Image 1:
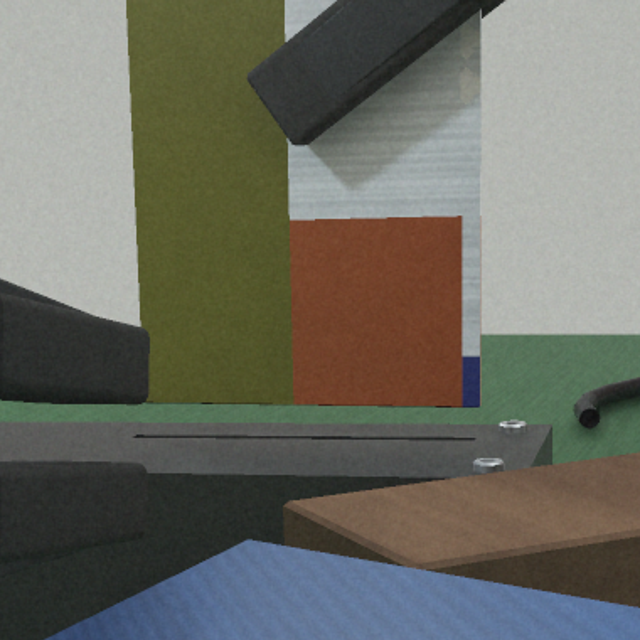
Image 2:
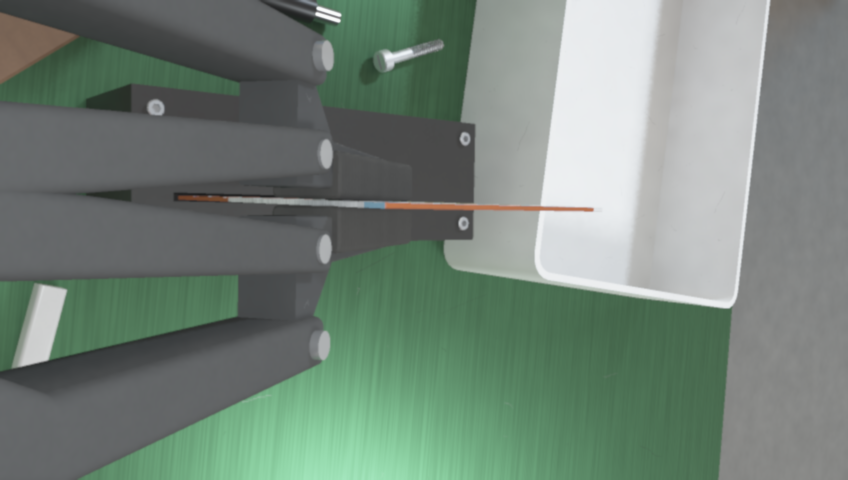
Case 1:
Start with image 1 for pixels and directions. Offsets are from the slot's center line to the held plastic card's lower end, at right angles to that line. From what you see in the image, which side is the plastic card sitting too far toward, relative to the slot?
The right
